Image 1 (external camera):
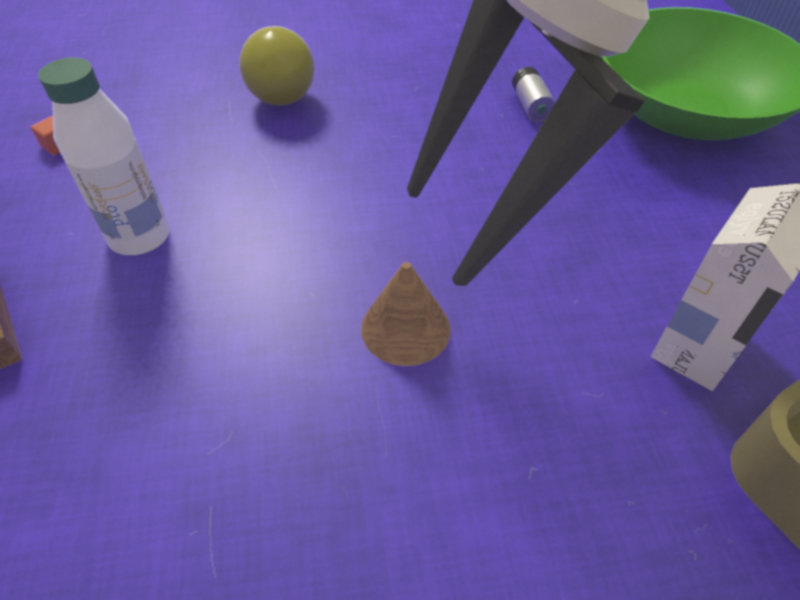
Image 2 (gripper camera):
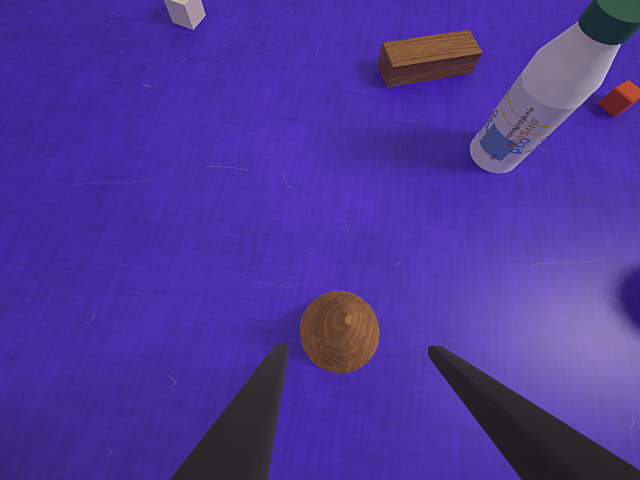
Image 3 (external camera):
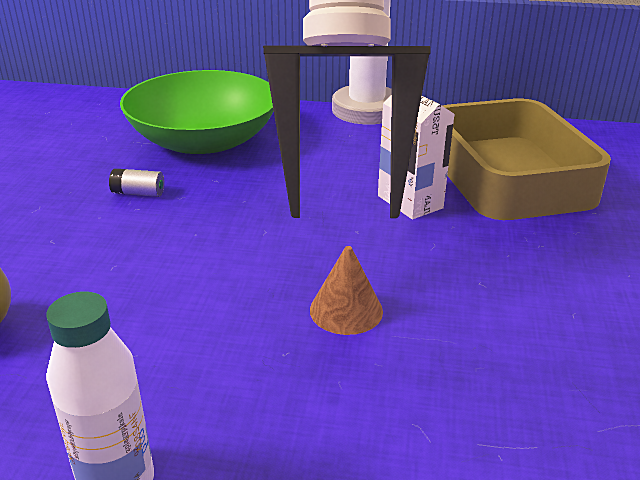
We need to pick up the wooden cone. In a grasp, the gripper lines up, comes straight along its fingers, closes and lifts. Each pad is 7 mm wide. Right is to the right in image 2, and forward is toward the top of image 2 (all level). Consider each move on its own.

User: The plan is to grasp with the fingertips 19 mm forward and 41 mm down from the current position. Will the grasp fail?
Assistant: No

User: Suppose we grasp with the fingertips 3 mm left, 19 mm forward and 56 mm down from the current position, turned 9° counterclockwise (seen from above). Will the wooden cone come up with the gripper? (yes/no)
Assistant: yes

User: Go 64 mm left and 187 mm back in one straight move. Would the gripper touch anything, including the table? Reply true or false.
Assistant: true
